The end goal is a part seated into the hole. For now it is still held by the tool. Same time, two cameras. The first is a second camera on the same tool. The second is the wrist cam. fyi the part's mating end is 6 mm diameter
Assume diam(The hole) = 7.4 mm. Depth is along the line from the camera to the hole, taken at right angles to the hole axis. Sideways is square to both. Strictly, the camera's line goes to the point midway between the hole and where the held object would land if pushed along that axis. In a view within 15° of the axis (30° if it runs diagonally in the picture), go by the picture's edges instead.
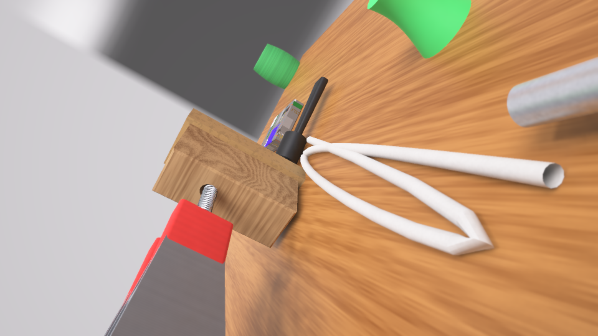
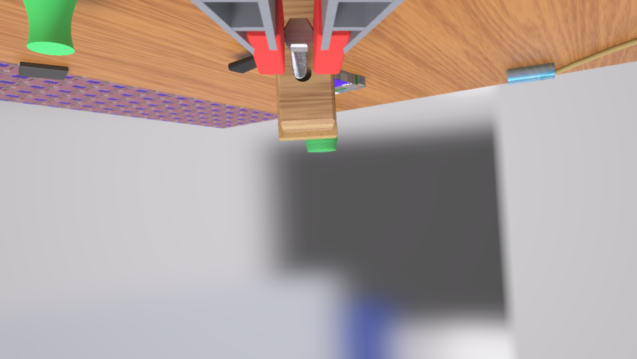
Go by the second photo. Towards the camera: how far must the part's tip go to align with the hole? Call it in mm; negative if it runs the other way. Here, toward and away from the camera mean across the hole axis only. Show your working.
The second photo: tip at (299, 71), hole at (302, 72)
The first photo: tip at (210, 190), hole at (208, 192)
Let g be the gap along the axis, d the offset away from the second photo's camera, and s the offset to the right in the second photo
s ≈ -1.3 mm
In the second photo it looks 0.5 mm out along the axis: 0.27 g + 0.96 d + 0.01 s = 0.5
In the first photo it looks -0.9 mm out along the axis: 0.55 g + 0.09 d + 0.83 s = -0.9
Solving: g = 0.2 mm, d = 0.5 mm
So: 0.5

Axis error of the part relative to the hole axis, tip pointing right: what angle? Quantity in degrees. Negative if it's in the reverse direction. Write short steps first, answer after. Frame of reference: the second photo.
Tip at (299, 71)
30 mm back along its center line: (298, 44)
If it were straight, that would be at (297, 47)
The difference has a component of 1.6 px right
At about 2.95 px/mm, that's 1.6 / 2.95 = 0.5 mm
Its rear end leans asin(0.5 / 30) = 1° that way, so its tip points left
So: -1

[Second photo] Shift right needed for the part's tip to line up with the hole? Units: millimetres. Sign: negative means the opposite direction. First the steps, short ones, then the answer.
Tip at (299, 71), hole at (302, 72)
Gap along the axis ≈ 0.2 mm
Pushed straight in, it lands at (299, 71)
Its miss has a component of 3.2 px left
Scale that way ≈ 2.45 px/mm
Offset = 3.2 / 2.45 = 1.3 mm
So: 1.3

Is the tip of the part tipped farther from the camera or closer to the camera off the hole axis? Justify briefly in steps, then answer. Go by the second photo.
If it were straight, the part would be seen about 16° from end-on
It's seen about 17° from end-on
Its rear end leans 17 - 16 = 1° farther from the camera, so its tip points closer to the camera
So: Closer
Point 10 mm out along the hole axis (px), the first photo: (203, 205)
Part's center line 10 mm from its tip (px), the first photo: (206, 204)
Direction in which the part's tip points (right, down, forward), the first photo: [0.00, -0.49, 0.87]
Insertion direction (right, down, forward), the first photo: [0.02, -0.46, 0.89]
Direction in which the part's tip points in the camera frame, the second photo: [-0.04, 0.06, 1.00]
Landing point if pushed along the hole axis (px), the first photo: (211, 190)
